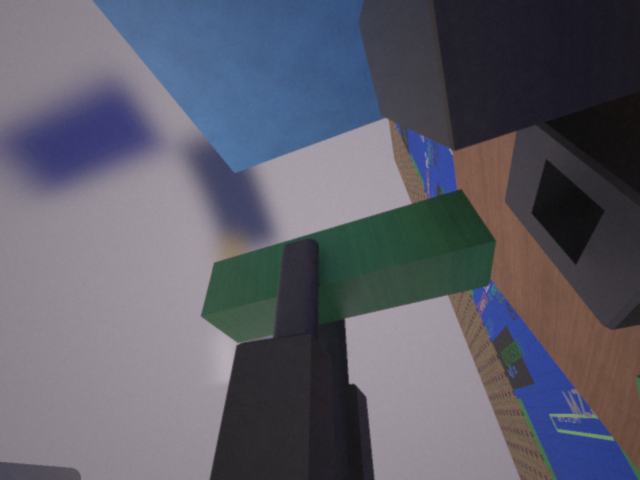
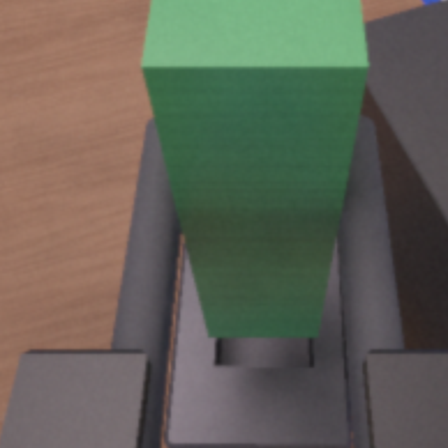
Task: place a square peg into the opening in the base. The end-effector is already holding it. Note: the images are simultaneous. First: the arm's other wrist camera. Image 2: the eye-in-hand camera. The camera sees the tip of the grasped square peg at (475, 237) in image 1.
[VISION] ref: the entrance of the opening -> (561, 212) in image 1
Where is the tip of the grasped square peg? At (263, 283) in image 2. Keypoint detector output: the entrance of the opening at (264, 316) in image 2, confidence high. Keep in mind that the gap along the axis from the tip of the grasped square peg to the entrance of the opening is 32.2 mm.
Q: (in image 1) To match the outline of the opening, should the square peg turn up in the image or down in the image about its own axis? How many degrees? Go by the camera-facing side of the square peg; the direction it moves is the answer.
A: Down, 1°
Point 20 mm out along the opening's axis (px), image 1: (505, 226)
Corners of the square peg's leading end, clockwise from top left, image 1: (461, 188), (496, 240), (489, 285), (460, 235)
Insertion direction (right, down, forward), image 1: [0.94, -0.27, -0.20]
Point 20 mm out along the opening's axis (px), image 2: (264, 294)
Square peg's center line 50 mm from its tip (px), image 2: (261, 202)
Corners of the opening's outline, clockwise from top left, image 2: (219, 269), (311, 270), (313, 367), (213, 366)
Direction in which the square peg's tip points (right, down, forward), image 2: [0.00, 0.62, 0.78]
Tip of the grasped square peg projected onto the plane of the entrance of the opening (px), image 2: (264, 320)
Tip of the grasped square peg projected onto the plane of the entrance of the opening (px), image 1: (563, 214)
